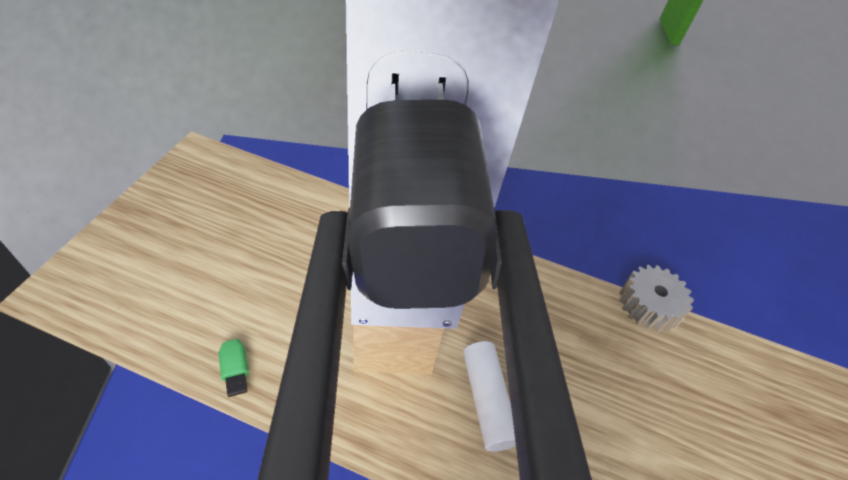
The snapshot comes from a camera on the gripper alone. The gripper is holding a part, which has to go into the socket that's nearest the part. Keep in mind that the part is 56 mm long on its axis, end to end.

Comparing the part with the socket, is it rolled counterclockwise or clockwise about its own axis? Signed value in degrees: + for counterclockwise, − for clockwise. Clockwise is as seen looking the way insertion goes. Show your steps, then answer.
Across its leading end, its midline runs from (390, 108) to (441, 108)
Matched to the socket, that would run from (390, 106) to (441, 110)
So it's rolled about 5° counterclockwise
Answer: 5
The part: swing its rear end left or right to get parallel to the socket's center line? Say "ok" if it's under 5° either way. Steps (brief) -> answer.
Leading end at (416, 108)
50 mm back along its center line: (422, 250)
If it were straight, that would be at (416, 250)
The difference has a component of 5.5 px right
At about 4.56 px/mm, that's 5.5 / 4.56 = 1.2 mm
Its rear end leans asin(1.2 / 50) = 1° that way, so its leading end points left
Answer: ok
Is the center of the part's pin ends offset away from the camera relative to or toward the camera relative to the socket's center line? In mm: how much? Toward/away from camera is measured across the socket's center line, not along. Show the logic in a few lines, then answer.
Leading end at (416, 108), socket at (416, 101)
Gap along the axis ≈ 1.9 mm
Pushed straight in, it lands at (416, 104)
Its miss has a component of 2.8 px away from the camera
Scale that way ≈ 2.96 px/mm
Offset = 2.8 / 2.96 = 0.9 mm
Answer: 0.9 mm away
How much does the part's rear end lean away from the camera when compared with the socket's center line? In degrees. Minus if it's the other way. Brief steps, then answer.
Leading end at (416, 108)
50 mm back along its center line: (422, 250)
If it were straight, that would be at (416, 250)
The difference has a component of 0.1 px away from the camera
At about 2.77 px/mm, that's 0.1 / 2.77 = 0.0 mm
Its rear end leans asin(0.0 / 50) = 0° that way
Answer: 0
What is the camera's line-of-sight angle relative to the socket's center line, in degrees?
36
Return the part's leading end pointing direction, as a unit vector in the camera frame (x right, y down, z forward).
[-0.04, -0.78, 0.62]
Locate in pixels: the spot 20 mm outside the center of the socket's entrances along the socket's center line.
(416, 149)
